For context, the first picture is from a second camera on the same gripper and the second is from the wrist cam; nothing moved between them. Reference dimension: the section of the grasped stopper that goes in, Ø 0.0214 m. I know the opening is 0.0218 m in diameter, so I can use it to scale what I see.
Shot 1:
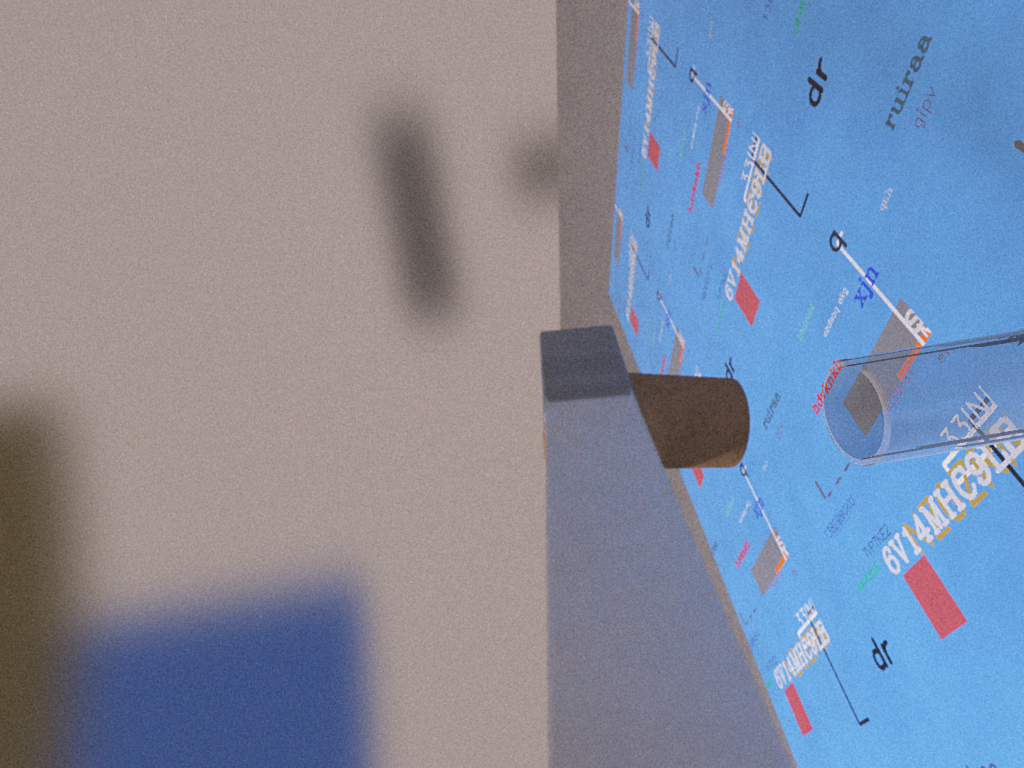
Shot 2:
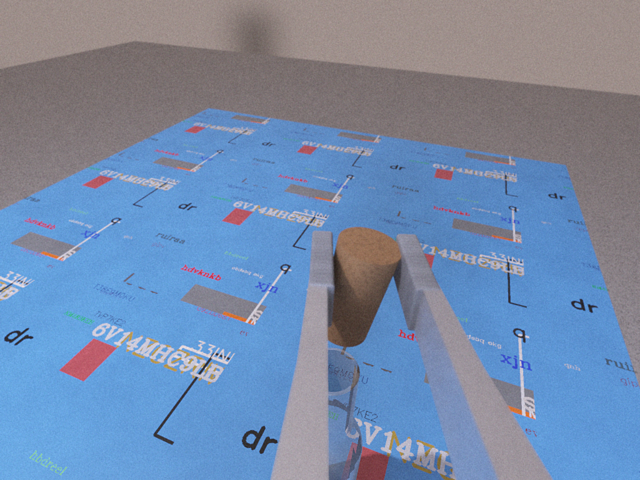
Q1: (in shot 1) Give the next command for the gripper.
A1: Tilt the grasped stopper's back end 10° toward the bottom of the picture and 3° away from the viewer, pivoting on its leading end. Move the grasped stopper 2.3 mm toward the bottom of the picture and 1.6 mm away from the viewer. Then push it straight in.
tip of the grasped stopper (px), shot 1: (729, 422)
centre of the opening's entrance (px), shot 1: (851, 412)
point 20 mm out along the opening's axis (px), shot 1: (767, 426)
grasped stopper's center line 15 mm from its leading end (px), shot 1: (663, 421)
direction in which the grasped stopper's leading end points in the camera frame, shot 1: [1.00, 0.02, 0.06]
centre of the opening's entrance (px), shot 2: (332, 369)
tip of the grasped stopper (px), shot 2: (342, 327)
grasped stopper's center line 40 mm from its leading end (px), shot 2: (369, 246)
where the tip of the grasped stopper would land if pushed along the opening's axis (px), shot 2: (338, 369)
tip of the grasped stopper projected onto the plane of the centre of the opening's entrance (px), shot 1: (853, 402)
